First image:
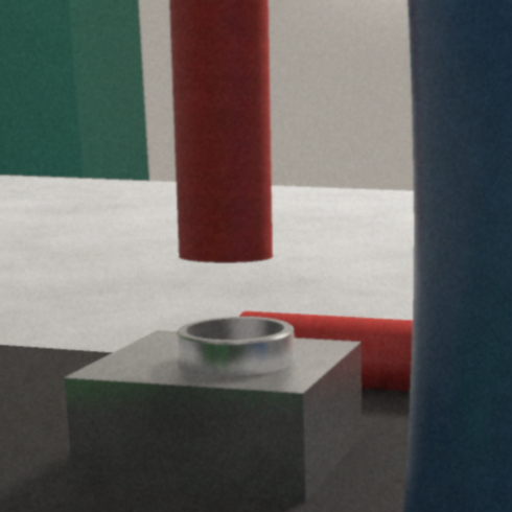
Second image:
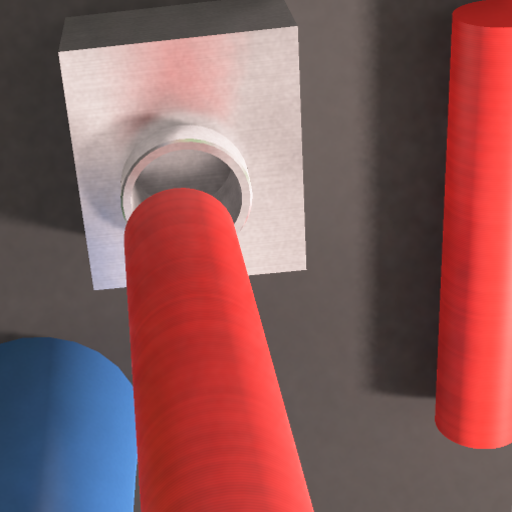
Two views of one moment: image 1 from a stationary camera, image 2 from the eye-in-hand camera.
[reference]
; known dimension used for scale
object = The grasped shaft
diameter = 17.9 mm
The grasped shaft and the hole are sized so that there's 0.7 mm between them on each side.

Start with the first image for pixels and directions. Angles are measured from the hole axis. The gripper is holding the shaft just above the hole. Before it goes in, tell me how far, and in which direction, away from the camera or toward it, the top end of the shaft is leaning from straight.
2 degrees, away from the camera
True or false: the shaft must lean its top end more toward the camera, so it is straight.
True
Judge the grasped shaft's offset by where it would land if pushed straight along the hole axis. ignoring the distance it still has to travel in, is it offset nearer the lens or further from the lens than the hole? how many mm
nearer the lens, 1 mm
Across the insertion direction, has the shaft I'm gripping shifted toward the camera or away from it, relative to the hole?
It has shifted toward the camera.
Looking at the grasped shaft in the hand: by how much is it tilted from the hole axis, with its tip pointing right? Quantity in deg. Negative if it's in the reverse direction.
-1
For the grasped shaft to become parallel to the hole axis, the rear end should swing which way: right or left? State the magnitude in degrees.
left, 1°
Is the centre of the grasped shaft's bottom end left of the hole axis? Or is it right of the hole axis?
left
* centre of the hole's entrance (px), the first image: [235, 328]
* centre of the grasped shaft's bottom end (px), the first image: [226, 256]
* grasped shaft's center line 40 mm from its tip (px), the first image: [220, 43]
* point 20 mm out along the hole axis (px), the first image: [231, 228]
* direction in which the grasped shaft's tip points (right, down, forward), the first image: [-0.03, 0.97, 0.23]
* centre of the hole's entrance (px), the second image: [186, 200]
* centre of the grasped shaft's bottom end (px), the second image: [179, 238]
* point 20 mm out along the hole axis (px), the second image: [192, 256]
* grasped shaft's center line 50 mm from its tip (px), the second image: [213, 437]
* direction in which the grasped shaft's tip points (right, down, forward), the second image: [-0.04, -0.47, 0.88]
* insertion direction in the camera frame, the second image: [0.00, -0.47, 0.88]
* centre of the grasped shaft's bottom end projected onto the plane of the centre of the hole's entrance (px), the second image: [175, 198]
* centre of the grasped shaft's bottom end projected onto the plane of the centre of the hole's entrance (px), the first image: [229, 330]
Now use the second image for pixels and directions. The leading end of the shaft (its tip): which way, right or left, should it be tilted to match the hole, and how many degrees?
Right, 2°
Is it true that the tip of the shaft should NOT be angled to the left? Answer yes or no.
yes
